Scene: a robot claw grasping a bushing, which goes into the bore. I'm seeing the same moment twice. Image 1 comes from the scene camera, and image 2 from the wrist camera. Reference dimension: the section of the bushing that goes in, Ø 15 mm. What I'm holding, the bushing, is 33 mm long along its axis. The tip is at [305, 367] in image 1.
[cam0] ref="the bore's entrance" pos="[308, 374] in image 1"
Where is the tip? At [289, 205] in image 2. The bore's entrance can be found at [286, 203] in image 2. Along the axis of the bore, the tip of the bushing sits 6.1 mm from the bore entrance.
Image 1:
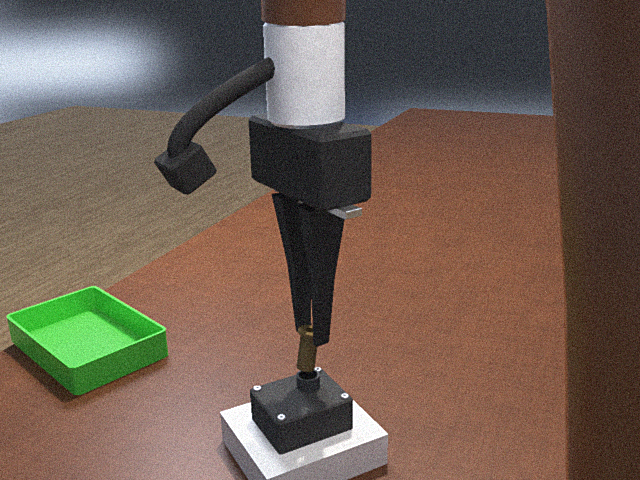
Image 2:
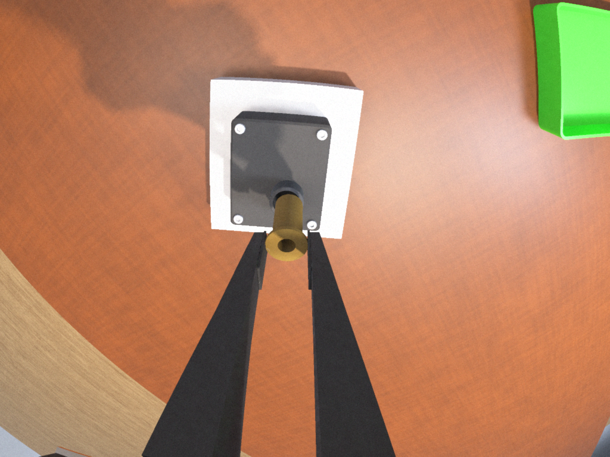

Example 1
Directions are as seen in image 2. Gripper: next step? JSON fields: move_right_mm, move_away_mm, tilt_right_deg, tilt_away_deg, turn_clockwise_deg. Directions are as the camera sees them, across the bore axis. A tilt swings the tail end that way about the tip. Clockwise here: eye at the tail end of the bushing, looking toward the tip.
{"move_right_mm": -1.6, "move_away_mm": 1.4, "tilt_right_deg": -1, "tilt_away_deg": -10, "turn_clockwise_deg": 0}
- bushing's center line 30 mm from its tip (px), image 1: [309, 333]
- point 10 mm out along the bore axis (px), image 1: [307, 363]
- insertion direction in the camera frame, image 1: [0.02, 0.93, 0.36]
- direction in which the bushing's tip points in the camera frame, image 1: [-0.12, 0.96, 0.27]
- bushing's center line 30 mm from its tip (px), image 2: [286, 241]
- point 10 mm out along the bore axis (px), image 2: [285, 211]
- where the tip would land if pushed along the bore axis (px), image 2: [289, 201]
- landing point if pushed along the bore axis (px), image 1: [305, 373]
